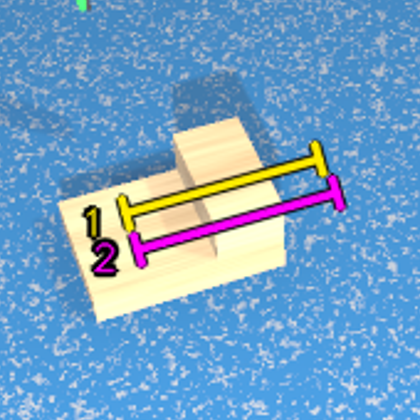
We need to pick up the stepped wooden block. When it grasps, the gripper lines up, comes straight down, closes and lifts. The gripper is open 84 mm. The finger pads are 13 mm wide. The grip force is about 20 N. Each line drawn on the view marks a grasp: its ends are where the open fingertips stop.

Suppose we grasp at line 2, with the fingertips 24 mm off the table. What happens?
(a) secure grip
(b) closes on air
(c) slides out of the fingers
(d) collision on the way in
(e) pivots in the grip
a
